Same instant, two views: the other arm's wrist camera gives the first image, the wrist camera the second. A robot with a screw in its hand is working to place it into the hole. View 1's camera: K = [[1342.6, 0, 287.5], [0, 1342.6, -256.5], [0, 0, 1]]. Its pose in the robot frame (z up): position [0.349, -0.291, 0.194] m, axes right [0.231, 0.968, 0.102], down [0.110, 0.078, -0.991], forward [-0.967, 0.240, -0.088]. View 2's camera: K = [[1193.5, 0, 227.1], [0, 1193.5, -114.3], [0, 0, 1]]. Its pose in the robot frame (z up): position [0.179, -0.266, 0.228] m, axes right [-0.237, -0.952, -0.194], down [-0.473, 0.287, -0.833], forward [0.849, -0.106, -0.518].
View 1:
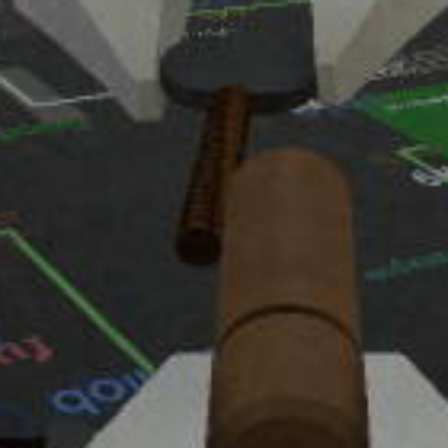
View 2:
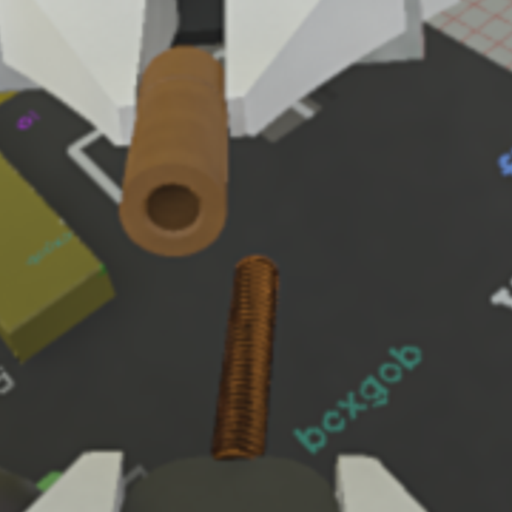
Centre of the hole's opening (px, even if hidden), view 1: (288, 201)
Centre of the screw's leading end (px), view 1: (198, 247)
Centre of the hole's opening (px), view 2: (172, 210)
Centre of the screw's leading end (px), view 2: (257, 272)
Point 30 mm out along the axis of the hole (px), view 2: (146, 476)
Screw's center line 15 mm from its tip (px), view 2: (243, 403)
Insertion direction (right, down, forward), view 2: [0.01, -0.31, 0.95]
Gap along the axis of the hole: 1.8 mm
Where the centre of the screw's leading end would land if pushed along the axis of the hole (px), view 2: (256, 260)
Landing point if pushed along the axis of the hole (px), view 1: (197, 263)
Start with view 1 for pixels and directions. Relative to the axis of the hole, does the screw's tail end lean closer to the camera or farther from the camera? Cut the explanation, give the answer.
Farther
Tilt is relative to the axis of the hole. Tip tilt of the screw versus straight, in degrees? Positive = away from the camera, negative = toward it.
-2.9°
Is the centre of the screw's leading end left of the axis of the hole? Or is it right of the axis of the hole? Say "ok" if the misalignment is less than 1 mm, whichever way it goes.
Left
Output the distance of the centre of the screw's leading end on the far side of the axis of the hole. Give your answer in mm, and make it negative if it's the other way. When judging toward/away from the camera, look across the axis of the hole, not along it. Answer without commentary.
6.0
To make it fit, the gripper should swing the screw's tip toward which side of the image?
Right
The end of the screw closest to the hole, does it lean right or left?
It leans left.
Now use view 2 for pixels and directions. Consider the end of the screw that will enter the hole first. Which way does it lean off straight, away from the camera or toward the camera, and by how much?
Toward the camera, 3.8°
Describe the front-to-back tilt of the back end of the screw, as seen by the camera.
Leaning away from the camera
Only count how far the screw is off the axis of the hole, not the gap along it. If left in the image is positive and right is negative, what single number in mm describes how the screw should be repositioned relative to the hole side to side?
+7.6 mm
